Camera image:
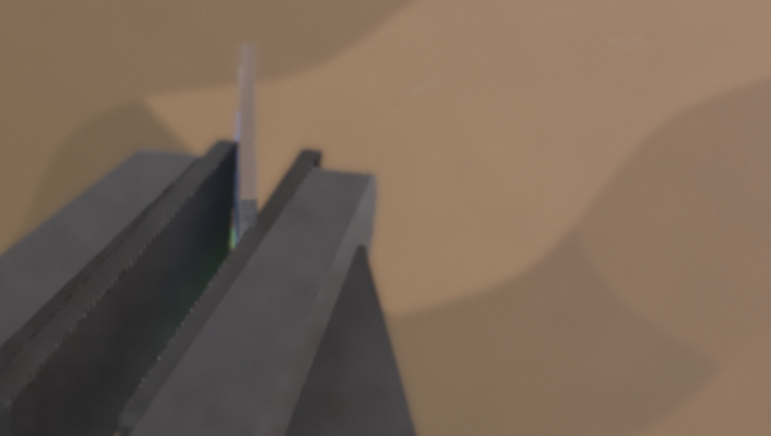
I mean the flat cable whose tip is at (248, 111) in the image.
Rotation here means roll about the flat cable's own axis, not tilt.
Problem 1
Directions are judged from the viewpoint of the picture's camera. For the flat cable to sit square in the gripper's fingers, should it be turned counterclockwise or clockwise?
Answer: Clockwise
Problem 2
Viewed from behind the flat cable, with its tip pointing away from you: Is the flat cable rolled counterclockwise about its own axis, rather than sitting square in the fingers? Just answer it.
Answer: No
